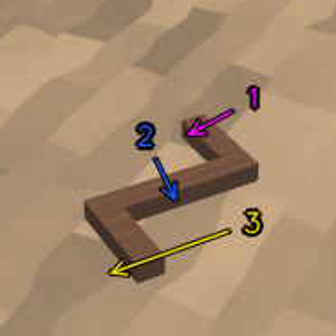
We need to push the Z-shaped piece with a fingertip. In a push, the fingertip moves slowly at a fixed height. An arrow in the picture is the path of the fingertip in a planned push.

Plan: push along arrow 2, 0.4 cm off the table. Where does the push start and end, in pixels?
From (155, 159) to (174, 198)

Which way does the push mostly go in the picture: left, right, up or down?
down

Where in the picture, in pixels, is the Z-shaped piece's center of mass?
(174, 190)

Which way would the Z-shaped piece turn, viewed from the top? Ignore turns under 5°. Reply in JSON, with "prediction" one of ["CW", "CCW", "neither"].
{"prediction": "neither"}
